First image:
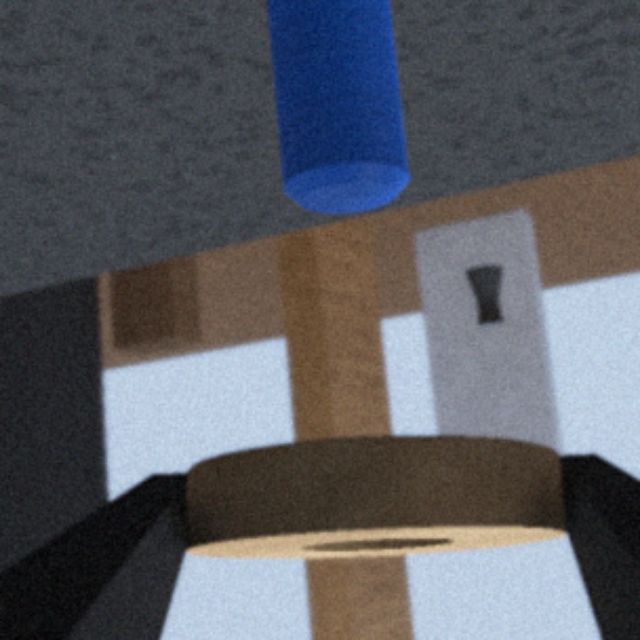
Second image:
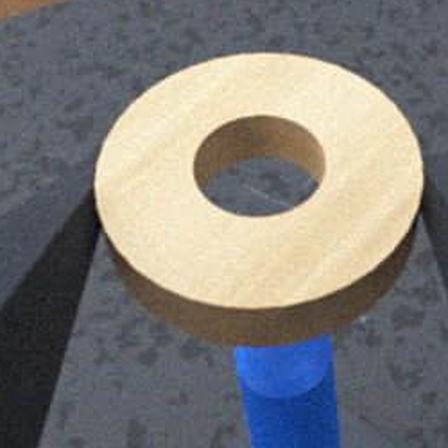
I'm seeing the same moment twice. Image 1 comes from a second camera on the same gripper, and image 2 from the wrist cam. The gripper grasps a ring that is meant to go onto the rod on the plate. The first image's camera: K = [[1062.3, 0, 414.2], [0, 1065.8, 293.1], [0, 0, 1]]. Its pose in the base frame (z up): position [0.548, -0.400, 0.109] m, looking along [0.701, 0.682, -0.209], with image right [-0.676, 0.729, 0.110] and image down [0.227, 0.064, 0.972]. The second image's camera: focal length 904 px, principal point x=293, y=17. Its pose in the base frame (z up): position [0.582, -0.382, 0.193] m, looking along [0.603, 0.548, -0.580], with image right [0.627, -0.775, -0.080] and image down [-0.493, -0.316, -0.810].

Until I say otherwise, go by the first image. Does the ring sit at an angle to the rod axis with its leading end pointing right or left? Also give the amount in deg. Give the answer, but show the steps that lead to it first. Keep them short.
Leading end at x=374, y=466
10 mm back along its center line: x=378, y=556
If it were straight, that would be at x=384, y=556
The difference has a component of 5.8 px left
At about 9.01 px/mm, that's 5.8 / 9.01 = 0.6 mm
Its rear end leans asin(0.6 / 10) = 3° that way, so its leading end points right
Final answer: 3° right
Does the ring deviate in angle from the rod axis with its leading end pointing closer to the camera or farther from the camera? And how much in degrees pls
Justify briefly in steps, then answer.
If it were straight, the ring would be seen about 87° from end-on
It's seen about 82° from end-on
Its rear end leans 87 - 82 = 5° closer to the camera, so its leading end points farther from the camera
Final answer: 5° farther
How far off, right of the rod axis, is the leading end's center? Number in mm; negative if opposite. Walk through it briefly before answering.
Leading end at x=374, y=466, rod at x=348, y=198
Gap along the axis ≈ 31.8 mm
Pushed straight on, it lands at x=347, y=198
Its miss has a component of 0.1 px left
Scale that way ≈ 8.36 px/mm
Offset = 0.1 / 8.36 = 0.0 mm
Final answer: 0.0
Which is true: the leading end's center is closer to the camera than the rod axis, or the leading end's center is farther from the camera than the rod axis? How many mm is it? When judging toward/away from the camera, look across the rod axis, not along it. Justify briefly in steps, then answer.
The first image: leading end at x=374, y=466, rod at x=348, y=198
The second image: leading end at x=261, y=206, rod at x=282, y=346
Let g be the gap along the axis, d the offset away from the first image's camera, and s the offset to the right in the first image
s ≈ 0.0 mm
In the first image it looks 30.3 mm out along the axis: 0.95 g + 0.3 d = 30.3
In the second image it looks 18.0 mm out along the axis: 0.57 g + 0.82 d + 0.08 s = 18.0
Solving: g = 32.0 mm, d = -0.3 mm
Final answer: 0.3 mm closer
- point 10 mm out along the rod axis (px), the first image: x=356, y=279
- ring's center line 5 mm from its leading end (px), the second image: x=260, y=182
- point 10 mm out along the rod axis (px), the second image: x=276, y=306
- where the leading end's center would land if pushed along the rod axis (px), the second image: x=282, y=347
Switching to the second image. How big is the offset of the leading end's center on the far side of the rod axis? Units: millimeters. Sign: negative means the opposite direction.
-0.2
